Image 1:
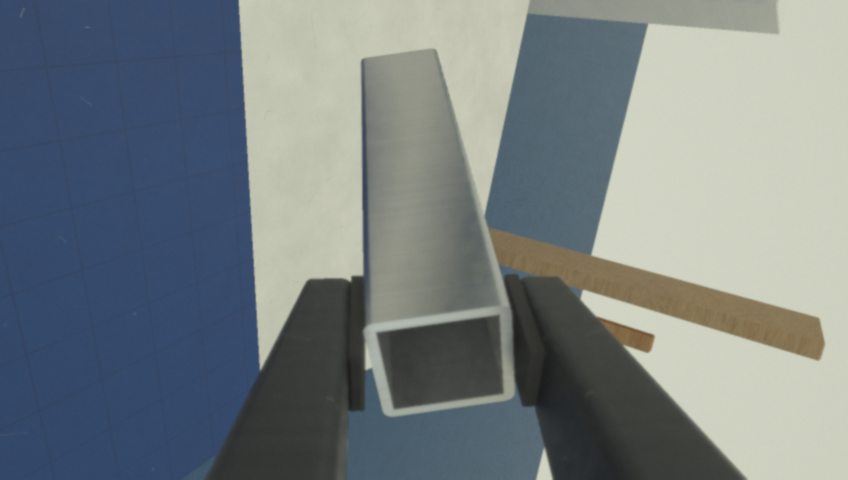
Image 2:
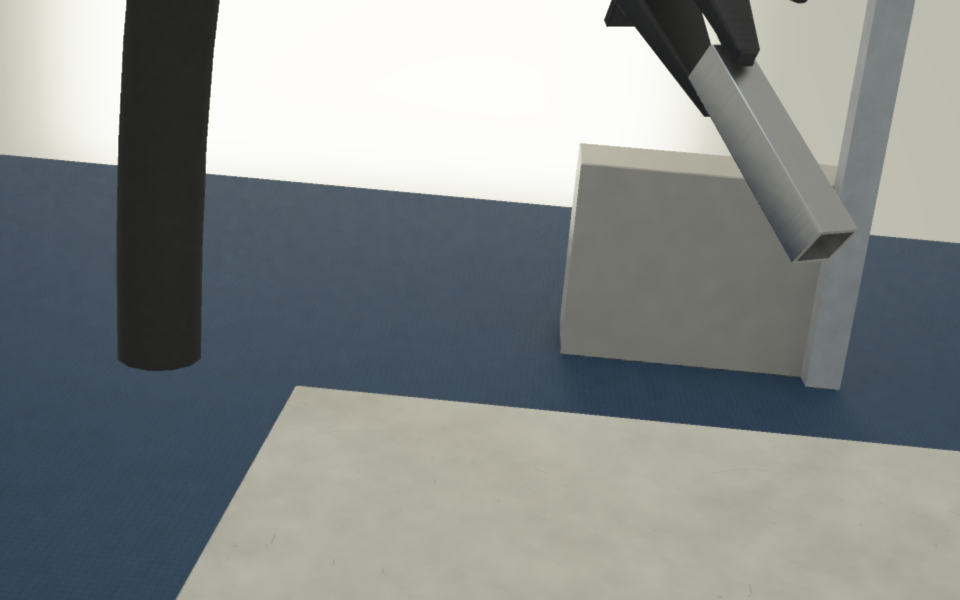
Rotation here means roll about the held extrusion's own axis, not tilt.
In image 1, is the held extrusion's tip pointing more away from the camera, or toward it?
away
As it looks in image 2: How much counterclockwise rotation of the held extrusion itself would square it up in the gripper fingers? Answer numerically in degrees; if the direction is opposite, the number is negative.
+9
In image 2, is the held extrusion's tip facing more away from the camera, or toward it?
toward
